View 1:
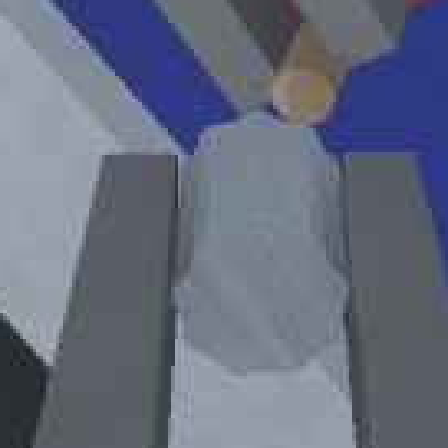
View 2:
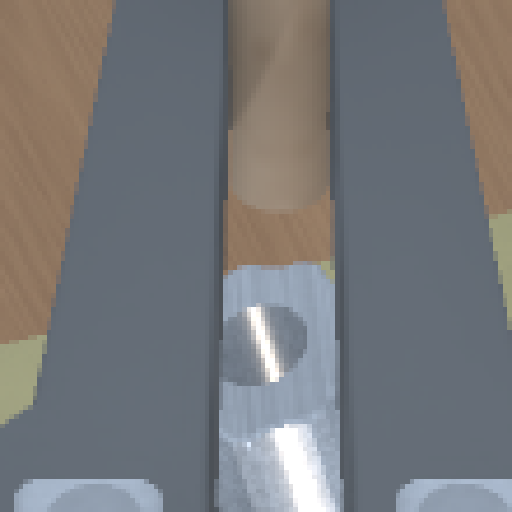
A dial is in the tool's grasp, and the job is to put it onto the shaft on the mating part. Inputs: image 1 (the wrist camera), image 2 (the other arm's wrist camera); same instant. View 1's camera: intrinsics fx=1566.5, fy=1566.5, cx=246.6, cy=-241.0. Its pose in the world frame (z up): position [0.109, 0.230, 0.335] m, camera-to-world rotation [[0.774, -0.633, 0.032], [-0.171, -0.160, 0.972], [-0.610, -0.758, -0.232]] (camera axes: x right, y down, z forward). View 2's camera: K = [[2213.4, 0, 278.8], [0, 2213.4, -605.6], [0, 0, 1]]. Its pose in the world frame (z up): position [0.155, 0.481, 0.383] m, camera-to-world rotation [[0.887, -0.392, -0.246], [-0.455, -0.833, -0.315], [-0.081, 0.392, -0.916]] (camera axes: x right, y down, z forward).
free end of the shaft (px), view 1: (302, 96)
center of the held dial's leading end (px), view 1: (260, 178)
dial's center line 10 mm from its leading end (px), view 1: (260, 240)
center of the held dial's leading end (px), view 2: (258, 344)
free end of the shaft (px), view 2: (280, 180)
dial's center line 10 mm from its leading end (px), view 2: (290, 443)
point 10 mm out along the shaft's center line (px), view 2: (280, 303)
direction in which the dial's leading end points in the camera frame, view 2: [-0.23, -0.89, -0.39]
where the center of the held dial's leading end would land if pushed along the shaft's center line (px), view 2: (257, 177)
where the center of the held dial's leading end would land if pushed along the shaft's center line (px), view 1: (292, 104)
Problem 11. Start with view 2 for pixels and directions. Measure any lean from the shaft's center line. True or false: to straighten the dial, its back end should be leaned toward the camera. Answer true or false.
true
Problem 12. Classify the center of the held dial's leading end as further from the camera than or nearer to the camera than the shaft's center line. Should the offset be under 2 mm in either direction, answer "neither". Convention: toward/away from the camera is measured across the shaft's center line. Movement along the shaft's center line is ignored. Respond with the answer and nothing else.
neither
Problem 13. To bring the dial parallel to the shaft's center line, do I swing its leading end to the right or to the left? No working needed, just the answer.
right
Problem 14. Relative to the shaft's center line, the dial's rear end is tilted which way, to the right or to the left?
right
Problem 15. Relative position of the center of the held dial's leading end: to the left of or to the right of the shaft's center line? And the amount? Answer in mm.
1.6 mm left
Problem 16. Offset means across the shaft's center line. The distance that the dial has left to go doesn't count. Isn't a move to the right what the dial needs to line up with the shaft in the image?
Yes
